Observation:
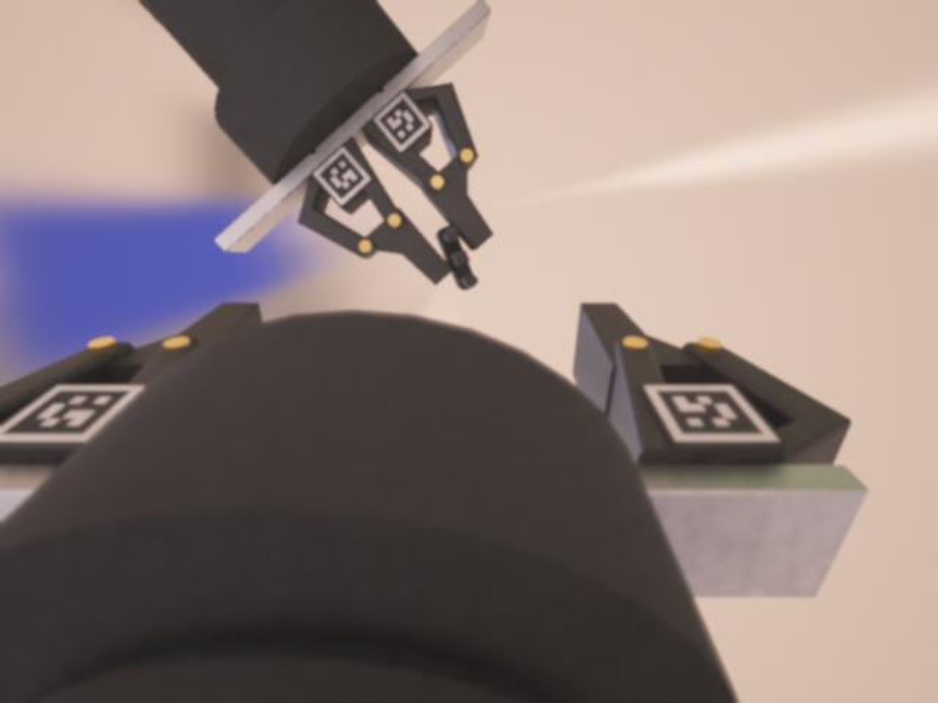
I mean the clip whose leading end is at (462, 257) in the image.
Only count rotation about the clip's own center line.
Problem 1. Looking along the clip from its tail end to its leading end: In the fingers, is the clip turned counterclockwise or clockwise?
Counterclockwise

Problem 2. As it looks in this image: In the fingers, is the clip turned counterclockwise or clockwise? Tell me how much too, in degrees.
Clockwise, 18.1°
